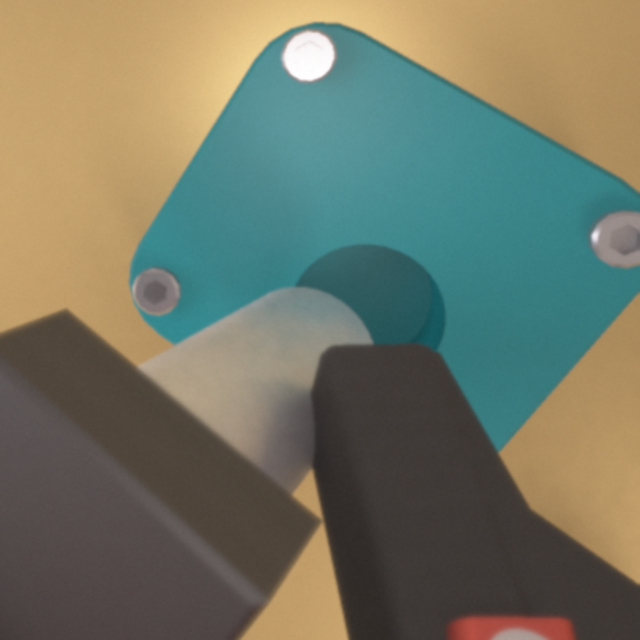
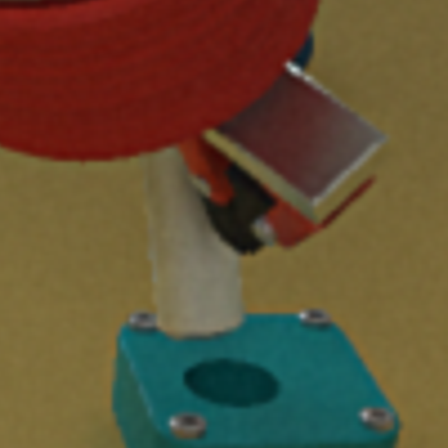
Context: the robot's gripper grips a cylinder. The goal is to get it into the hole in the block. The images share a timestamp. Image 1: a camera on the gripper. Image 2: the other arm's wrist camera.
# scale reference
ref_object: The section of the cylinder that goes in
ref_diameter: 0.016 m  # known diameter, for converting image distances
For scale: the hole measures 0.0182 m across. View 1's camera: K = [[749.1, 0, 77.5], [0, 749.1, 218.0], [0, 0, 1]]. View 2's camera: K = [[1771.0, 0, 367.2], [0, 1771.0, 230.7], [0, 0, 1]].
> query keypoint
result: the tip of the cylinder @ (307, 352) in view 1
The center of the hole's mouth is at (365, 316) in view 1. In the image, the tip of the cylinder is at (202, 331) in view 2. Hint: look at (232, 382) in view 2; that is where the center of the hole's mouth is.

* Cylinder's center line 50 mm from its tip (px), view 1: (58, 561)
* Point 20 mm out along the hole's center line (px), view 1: (378, 370)
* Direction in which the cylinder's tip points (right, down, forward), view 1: [0.56, -0.11, 0.82]
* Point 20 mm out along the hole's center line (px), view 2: (244, 285)
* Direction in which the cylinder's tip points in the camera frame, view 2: [0.07, 0.98, 0.20]
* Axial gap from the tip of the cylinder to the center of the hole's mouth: 8.5 mm
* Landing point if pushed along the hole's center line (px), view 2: (197, 371)
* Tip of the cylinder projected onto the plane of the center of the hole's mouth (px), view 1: (307, 331)
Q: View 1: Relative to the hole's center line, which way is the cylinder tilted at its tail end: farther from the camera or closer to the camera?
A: Closer
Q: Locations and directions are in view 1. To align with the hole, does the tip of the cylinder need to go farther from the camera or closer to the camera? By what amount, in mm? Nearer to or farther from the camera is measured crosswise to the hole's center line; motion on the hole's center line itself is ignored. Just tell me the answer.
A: Closer, 1.5 mm
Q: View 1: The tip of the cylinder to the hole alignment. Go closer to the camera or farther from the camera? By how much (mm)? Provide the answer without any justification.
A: Closer, 1.5 mm
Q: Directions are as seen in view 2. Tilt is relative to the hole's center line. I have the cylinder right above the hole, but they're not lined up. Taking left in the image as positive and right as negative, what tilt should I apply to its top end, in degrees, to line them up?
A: -12°
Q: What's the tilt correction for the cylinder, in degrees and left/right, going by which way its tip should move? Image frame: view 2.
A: 12° left
